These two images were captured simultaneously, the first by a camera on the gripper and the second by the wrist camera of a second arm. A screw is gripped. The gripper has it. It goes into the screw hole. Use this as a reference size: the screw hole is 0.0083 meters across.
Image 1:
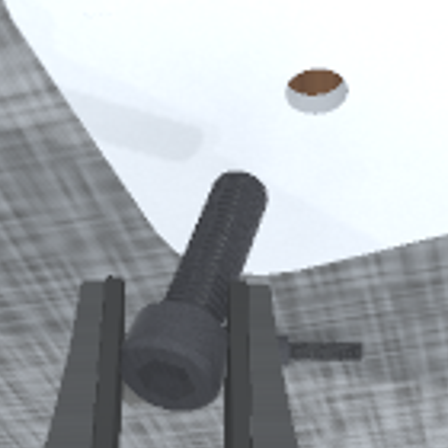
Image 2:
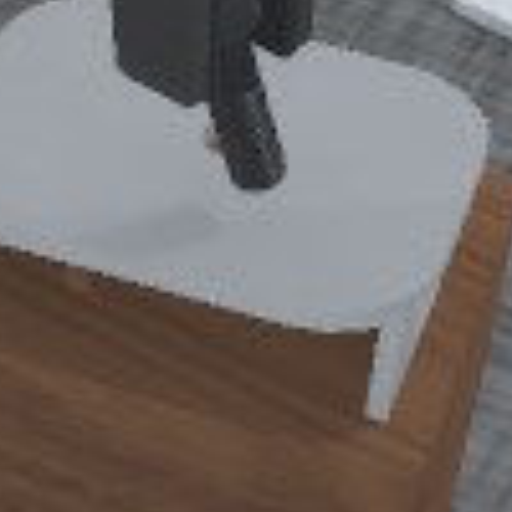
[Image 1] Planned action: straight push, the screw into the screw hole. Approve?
Not yet. Tilt the screw's back end 15 degrees right and 10 degrees away from the camera, pivoting on its tip. Shift the screw 10.8 mm right and 12.3 mm toward the camera. Then push it straight in.
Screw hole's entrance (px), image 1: x=316, y=92
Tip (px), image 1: x=241, y=192
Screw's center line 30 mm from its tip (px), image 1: x=177, y=351
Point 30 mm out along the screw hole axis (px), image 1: x=333, y=275
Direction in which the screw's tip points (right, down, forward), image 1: [0.26, -0.60, 0.76]
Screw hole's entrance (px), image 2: x=229, y=137
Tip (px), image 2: x=259, y=174
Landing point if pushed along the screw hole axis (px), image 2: x=255, y=207
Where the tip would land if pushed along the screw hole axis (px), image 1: x=240, y=160
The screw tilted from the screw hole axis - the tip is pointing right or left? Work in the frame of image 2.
Right
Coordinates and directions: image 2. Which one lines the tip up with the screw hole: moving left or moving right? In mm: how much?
Left, 4.7 mm
